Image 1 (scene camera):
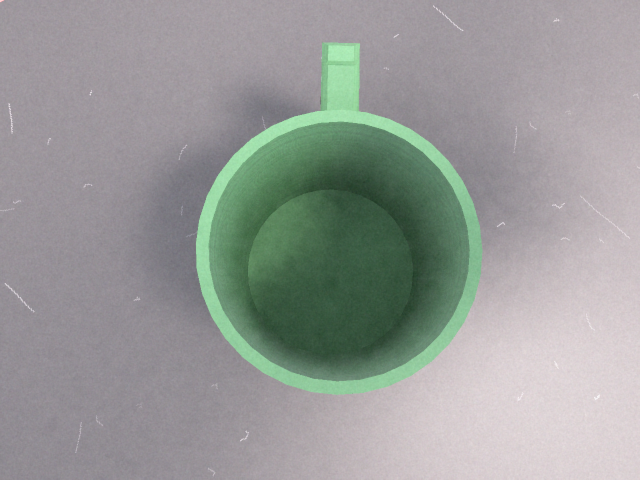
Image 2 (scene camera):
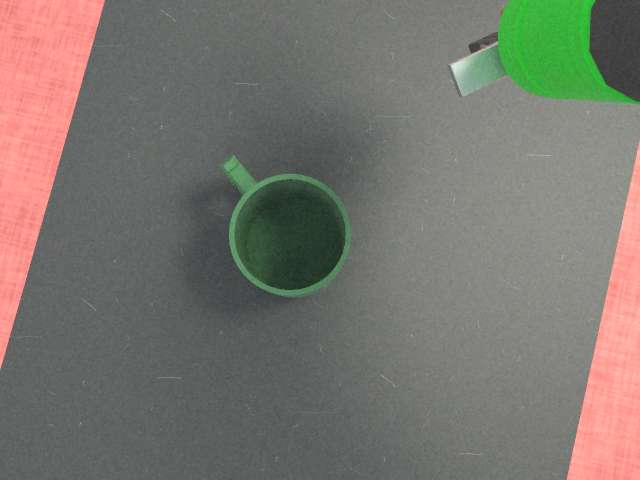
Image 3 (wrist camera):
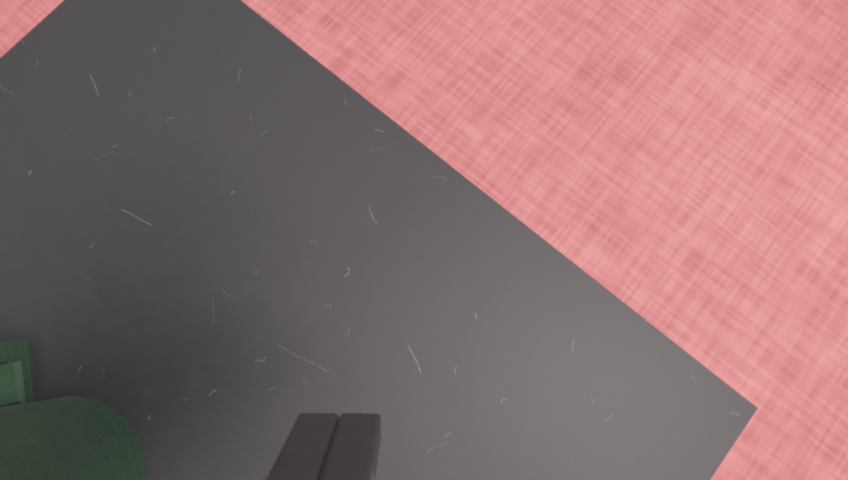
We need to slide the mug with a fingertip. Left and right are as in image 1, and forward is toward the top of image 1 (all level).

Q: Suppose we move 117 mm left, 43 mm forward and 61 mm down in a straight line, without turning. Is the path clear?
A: Yes
